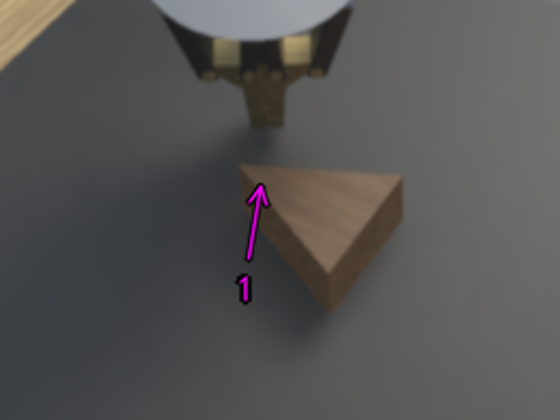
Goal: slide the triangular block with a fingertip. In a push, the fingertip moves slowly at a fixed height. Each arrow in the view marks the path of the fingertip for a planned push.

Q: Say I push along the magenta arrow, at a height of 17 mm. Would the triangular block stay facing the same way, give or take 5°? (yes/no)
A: no
